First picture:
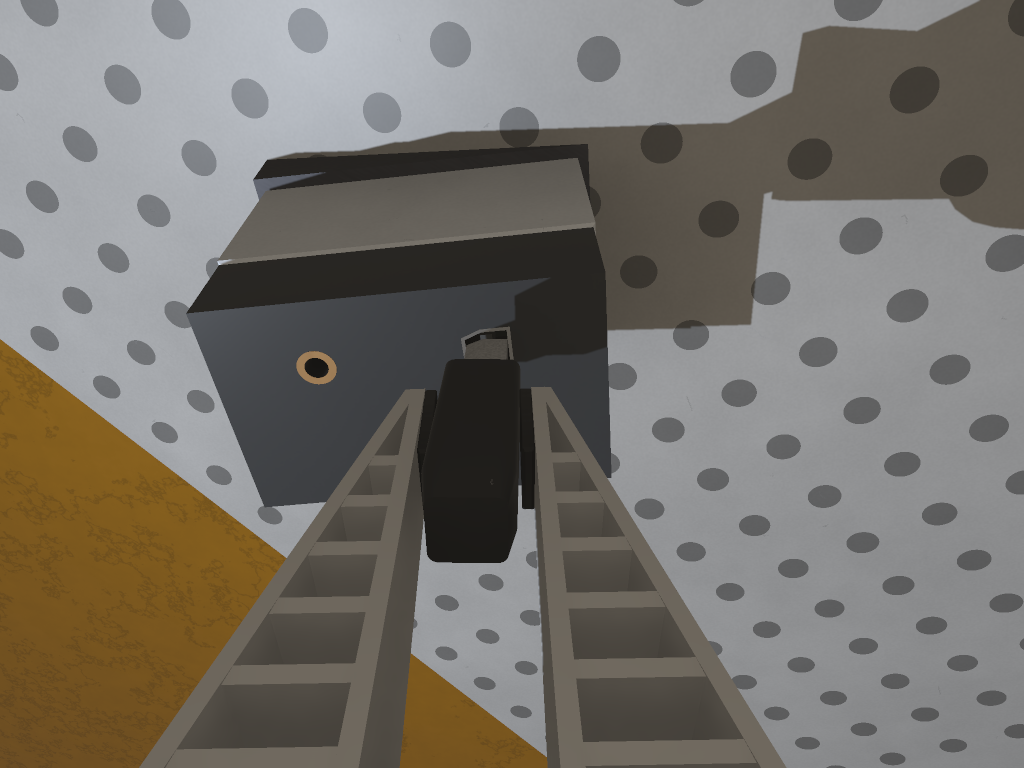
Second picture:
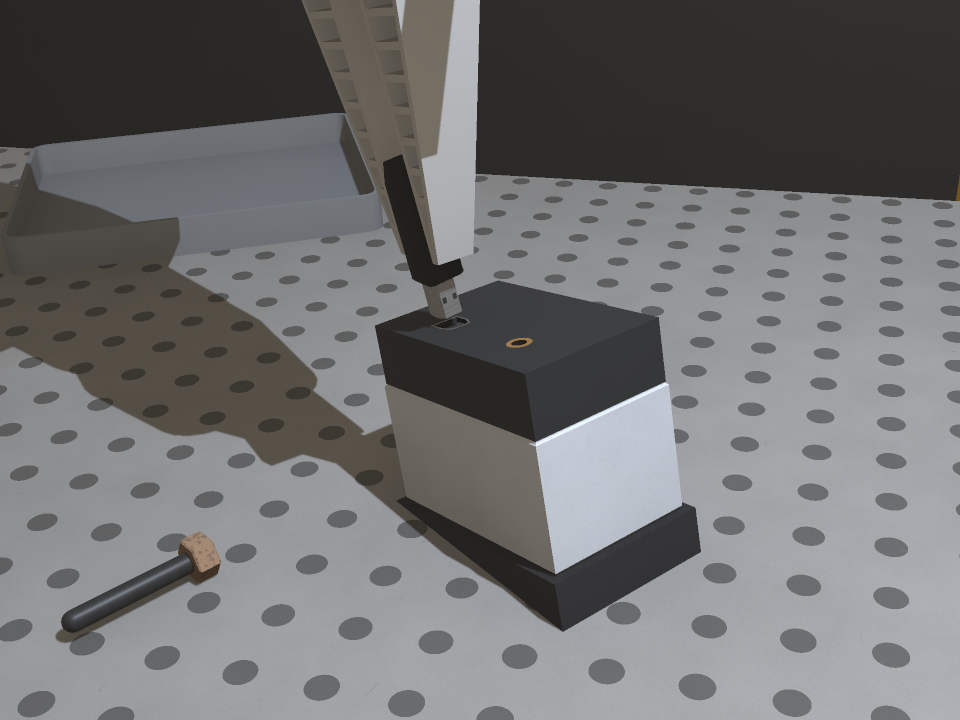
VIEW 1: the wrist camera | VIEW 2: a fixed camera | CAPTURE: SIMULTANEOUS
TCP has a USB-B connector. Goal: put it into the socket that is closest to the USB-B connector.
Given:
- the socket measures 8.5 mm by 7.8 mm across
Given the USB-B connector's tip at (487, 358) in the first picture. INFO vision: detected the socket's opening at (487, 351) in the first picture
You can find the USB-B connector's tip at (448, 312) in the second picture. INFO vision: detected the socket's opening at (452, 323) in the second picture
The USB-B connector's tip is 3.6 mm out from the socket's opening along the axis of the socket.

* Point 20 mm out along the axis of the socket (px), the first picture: (486, 417)
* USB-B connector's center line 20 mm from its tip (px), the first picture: (480, 414)
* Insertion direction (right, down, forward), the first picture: [-0.01, -0.58, 0.81]
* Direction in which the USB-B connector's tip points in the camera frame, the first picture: [0.03, -0.48, 0.88]
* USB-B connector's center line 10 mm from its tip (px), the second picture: (439, 282)
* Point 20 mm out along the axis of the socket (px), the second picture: (441, 259)
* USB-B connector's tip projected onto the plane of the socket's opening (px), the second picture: (450, 324)
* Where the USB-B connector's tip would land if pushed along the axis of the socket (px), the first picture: (487, 348)

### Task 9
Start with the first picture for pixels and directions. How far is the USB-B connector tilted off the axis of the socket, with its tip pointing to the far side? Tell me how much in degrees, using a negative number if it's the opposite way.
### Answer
+7

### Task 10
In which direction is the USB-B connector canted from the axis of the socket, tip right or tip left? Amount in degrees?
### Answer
3° right

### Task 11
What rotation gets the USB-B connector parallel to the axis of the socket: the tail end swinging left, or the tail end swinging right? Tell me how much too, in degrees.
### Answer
3° right

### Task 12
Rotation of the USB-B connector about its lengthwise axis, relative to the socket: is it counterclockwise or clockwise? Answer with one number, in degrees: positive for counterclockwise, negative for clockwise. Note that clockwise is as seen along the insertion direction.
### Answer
-5

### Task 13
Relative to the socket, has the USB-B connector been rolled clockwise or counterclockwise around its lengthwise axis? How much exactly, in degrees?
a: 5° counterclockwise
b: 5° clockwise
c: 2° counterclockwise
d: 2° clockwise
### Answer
b

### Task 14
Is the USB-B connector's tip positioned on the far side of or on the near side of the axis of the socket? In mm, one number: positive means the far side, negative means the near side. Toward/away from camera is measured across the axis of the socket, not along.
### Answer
-0.8

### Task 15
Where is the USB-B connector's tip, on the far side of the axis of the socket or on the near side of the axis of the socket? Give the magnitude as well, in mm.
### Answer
0.8 mm to the near side

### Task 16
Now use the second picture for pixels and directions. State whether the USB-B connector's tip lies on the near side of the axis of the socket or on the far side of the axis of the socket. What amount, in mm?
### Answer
0.4 mm to the near side

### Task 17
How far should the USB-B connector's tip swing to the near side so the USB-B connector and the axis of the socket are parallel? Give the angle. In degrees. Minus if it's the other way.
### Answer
+5

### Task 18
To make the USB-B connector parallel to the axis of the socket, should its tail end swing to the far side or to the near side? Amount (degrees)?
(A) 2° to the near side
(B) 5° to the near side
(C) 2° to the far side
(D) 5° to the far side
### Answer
D
